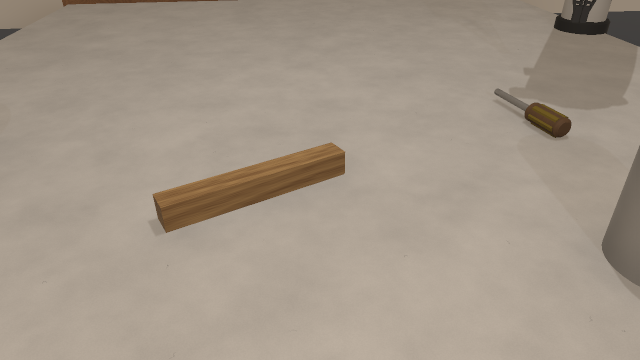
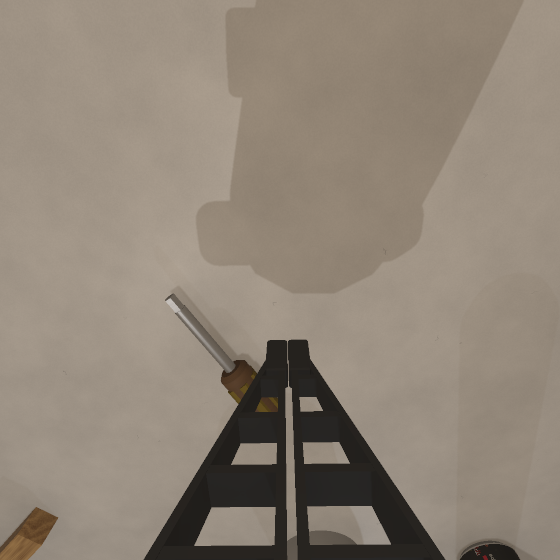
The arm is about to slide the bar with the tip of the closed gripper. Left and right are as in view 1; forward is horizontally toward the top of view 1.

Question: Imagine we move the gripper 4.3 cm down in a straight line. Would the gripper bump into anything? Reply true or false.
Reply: false
